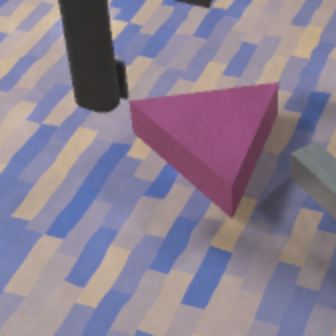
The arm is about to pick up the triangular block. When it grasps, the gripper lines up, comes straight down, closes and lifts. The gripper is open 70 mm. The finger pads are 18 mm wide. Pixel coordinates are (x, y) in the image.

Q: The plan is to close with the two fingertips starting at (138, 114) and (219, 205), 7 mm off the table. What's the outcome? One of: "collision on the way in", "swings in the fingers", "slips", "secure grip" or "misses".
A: collision on the way in
